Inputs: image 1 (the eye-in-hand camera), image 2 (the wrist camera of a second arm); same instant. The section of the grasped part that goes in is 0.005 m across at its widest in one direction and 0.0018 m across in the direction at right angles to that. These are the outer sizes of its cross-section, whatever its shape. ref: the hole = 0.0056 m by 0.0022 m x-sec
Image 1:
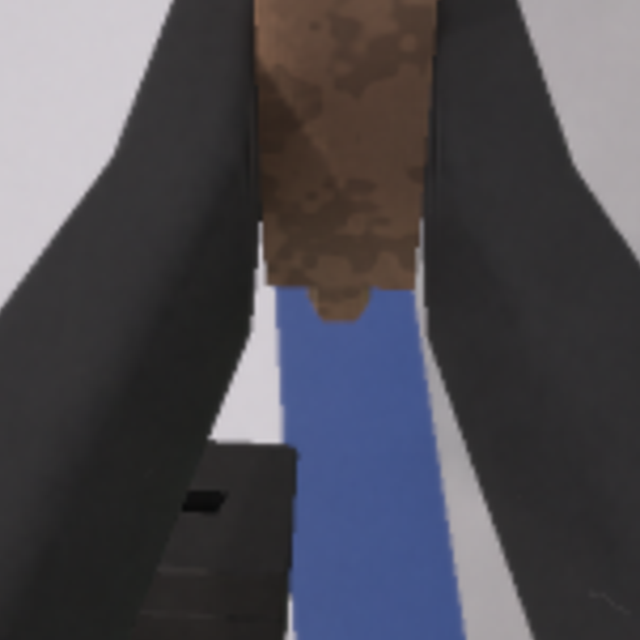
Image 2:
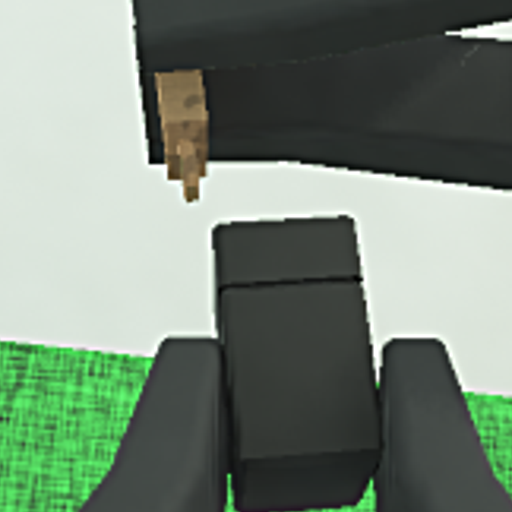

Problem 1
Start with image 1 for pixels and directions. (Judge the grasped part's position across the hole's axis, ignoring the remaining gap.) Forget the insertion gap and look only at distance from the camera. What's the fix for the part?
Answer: Move it toward the camera.
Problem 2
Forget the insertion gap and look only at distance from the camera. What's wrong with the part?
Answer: Too far from the camera.
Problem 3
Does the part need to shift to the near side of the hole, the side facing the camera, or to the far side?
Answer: near
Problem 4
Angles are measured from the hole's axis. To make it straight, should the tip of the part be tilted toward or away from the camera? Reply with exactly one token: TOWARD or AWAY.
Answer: AWAY
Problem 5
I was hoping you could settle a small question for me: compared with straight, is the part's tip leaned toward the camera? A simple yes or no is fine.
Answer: Yes
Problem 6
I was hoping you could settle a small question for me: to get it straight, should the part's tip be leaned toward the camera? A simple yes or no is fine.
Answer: No
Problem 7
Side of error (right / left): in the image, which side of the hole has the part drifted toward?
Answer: Right
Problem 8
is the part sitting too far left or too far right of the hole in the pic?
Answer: too far right
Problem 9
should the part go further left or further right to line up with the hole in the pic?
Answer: further left
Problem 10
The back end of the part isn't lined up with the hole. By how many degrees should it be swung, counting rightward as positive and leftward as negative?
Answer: +3°
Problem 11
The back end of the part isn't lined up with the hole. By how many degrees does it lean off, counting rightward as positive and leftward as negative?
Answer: -3°
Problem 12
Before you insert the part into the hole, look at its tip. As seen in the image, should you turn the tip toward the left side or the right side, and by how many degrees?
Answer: The left side, 3 degrees
